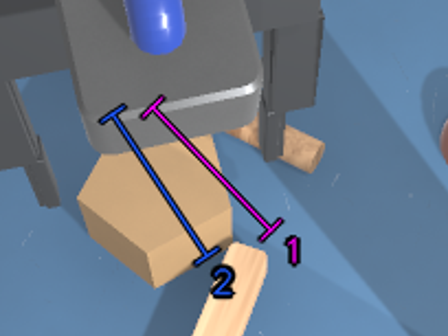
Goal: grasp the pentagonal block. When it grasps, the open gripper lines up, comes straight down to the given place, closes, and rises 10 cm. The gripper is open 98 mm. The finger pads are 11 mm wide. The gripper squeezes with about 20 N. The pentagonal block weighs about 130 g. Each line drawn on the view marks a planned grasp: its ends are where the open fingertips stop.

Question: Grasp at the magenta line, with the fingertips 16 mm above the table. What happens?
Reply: It slips out as the fingers close.
